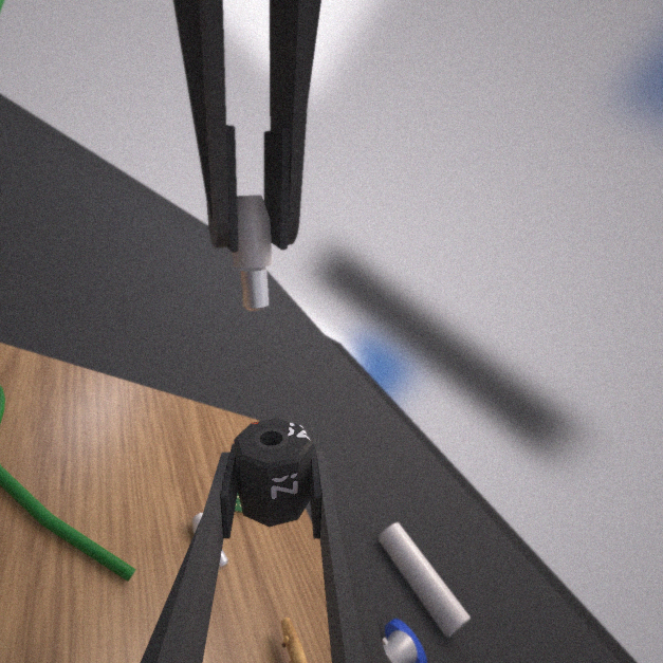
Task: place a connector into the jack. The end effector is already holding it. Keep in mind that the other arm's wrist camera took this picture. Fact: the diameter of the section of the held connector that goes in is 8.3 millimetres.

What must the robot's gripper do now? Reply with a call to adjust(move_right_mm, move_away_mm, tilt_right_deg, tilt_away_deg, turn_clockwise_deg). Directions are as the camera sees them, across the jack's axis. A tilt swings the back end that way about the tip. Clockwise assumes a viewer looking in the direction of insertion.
adjust(3.7, -3.1, 2, -4, 0)

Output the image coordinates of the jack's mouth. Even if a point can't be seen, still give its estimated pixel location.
(271, 438)

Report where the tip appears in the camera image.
(256, 308)

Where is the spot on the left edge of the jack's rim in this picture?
(259, 438)

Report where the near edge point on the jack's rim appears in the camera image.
(271, 445)

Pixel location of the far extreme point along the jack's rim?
(270, 431)

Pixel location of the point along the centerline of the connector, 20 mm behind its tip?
(251, 245)

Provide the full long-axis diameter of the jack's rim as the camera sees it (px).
23 px

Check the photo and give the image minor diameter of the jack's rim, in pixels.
15 px

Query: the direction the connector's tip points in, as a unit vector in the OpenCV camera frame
[0.04, 0.93, 0.36]

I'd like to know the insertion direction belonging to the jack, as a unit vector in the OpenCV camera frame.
[0.01, 0.91, 0.42]

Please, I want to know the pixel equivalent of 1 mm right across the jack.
2.7

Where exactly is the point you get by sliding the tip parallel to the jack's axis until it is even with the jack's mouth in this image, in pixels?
(261, 433)

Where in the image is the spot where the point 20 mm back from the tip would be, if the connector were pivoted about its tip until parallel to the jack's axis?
(253, 245)

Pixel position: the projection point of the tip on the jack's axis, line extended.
(267, 311)
